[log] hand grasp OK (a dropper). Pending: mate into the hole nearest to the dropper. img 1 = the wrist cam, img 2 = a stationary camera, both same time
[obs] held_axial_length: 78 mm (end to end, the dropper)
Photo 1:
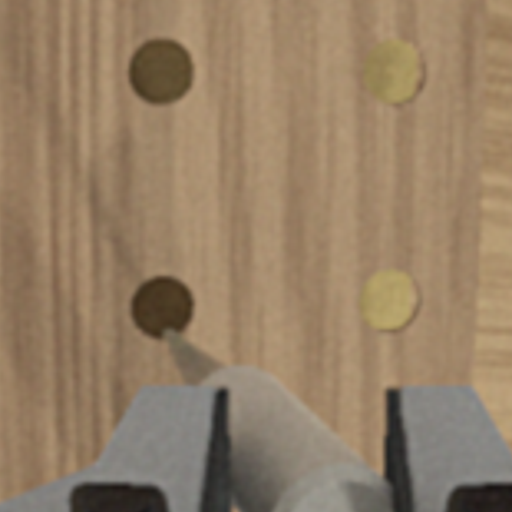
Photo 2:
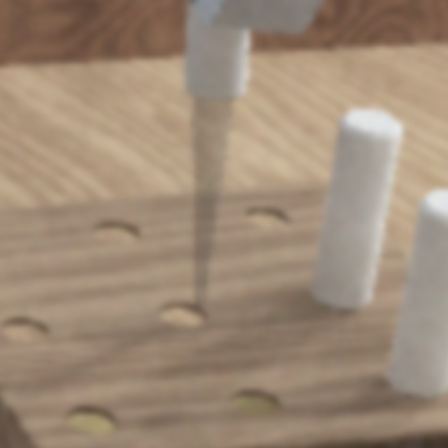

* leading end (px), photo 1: (167, 333)
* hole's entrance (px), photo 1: (162, 308)
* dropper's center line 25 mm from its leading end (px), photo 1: (204, 377)
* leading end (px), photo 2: (199, 307)
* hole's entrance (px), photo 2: (183, 313)
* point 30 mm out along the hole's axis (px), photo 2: (206, 165)
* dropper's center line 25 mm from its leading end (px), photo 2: (207, 179)
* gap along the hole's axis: 0.07 cm
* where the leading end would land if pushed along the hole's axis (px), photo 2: (198, 310)
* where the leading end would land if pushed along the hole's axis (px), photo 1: (167, 332)
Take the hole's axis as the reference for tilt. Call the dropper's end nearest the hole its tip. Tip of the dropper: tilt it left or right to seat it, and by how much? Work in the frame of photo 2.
Left by 4°
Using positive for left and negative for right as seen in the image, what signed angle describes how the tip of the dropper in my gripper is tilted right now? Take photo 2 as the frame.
-4°
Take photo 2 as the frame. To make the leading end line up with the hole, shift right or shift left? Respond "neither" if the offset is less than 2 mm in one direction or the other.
left
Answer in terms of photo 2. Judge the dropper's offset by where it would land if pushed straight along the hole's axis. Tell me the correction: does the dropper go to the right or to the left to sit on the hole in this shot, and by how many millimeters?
To the left, 2.6 millimeters
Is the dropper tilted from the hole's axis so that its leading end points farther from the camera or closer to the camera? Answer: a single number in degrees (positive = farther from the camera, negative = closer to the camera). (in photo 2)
-3
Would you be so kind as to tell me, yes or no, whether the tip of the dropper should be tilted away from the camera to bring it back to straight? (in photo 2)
Yes
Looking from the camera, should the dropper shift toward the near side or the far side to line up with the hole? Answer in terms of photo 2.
Near side
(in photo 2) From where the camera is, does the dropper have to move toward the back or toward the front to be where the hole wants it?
front
